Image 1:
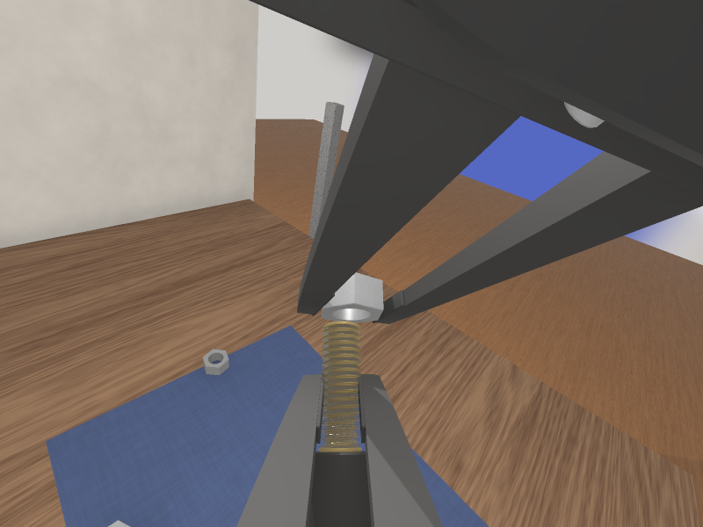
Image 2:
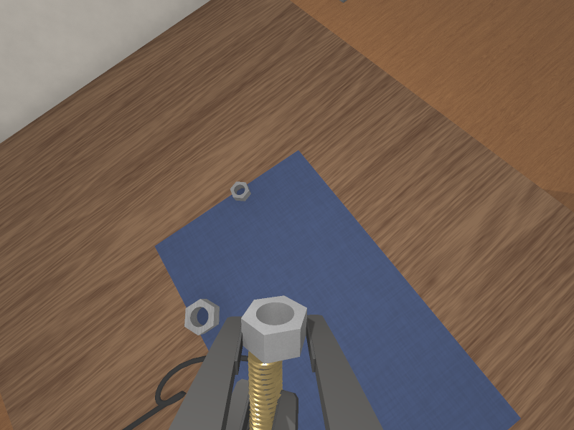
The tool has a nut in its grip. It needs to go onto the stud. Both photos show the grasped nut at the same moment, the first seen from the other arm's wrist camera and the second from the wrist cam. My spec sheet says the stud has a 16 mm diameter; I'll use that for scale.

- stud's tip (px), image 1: (341, 326)
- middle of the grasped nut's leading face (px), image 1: (351, 314)
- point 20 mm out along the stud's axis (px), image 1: (341, 282)
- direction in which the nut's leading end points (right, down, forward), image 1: [-0.01, 0.90, -0.44]
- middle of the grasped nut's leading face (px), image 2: (275, 339)
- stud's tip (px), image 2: (265, 351)
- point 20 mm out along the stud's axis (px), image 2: (264, 311)
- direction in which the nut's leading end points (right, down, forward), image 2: [-0.01, 0.97, 0.24]
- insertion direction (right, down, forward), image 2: [-0.01, 0.98, 0.20]
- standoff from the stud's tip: 5.8 mm
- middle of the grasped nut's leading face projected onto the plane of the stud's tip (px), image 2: (275, 351)
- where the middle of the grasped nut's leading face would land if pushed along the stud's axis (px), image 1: (351, 327)

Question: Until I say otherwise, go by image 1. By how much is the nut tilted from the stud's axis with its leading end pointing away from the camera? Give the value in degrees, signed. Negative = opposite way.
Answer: 2

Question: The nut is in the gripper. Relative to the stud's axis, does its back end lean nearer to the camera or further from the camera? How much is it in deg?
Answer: nearer, 2°

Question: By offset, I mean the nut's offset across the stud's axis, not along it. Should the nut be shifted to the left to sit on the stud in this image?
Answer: Yes

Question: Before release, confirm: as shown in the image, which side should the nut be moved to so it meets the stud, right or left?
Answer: Left

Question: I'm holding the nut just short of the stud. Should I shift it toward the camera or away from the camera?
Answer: I should shift it toward the camera.

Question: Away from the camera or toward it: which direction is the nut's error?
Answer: Away from the camera.
